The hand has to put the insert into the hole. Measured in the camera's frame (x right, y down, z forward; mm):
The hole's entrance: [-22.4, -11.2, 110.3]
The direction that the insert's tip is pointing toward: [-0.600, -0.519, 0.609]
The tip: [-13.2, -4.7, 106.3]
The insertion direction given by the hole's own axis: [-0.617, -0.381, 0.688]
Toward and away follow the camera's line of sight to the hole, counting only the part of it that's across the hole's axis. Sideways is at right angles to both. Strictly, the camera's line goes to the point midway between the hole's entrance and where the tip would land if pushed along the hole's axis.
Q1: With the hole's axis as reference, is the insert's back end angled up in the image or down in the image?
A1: down

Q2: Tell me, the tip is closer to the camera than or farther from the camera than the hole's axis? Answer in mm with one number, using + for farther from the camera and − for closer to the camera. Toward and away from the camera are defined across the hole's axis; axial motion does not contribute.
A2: +4.9

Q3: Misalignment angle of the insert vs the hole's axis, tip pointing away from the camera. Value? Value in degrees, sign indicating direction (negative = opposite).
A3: -6

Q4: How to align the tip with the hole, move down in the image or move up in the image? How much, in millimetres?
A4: 0.5 mm up
